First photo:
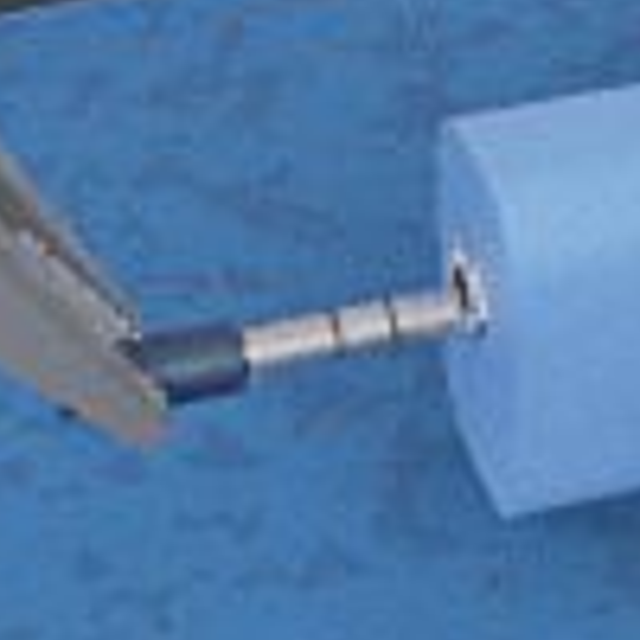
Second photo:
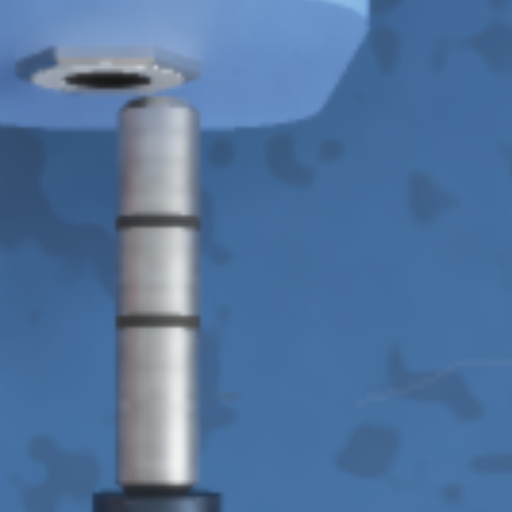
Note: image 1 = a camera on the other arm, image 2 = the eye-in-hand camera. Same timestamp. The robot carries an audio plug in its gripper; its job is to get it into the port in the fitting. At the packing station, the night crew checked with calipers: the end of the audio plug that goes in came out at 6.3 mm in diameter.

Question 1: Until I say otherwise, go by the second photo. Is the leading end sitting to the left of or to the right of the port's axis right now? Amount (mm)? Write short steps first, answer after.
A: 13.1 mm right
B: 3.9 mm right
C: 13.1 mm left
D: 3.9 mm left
Leading end at (158, 101), port at (107, 79)
Gap along the axis ≈ 1.7 mm
Pushed straight in, it lands at (158, 79)
Its miss has a component of 50.6 px right
Scale that way ≈ 13.02 px/mm
Offset = 50.6 / 13.02 = 3.9 mm
So: B
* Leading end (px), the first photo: (458, 309)
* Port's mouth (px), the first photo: (462, 290)
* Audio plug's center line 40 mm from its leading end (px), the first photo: (161, 371)
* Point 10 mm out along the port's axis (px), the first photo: (390, 305)
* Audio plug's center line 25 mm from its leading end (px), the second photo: (157, 427)
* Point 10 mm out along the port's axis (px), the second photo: (107, 209)
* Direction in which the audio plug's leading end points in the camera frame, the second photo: [0.00, -1.00, 0.04]
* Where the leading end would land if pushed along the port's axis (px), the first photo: (470, 307)
